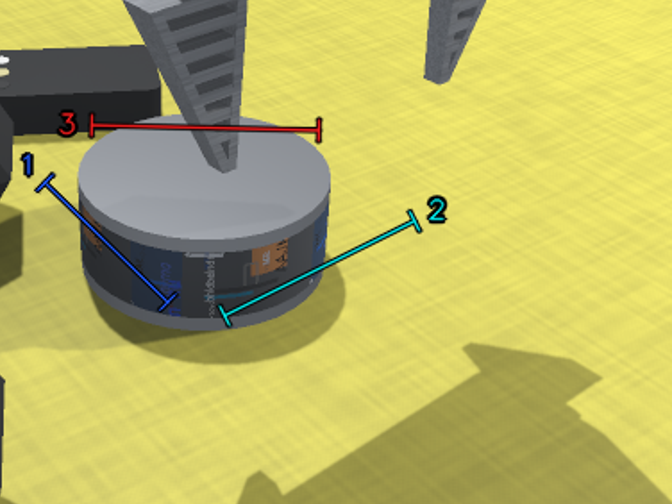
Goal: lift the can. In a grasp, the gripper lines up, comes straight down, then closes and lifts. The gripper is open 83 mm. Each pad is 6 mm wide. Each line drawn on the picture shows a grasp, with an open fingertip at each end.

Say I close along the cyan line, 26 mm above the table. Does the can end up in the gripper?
No
